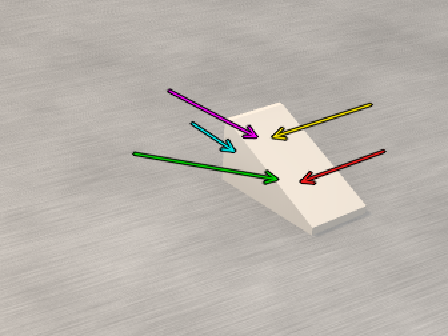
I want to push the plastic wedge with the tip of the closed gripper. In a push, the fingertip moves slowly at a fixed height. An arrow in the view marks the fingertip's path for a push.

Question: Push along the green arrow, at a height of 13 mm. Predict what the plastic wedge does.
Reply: It slides, and turns counterclockwise by about 20° (seen from above).

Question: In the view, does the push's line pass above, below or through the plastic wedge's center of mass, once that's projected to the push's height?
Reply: Below it

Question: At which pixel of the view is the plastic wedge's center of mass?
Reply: (282, 168)

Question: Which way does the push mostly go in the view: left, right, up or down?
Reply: right
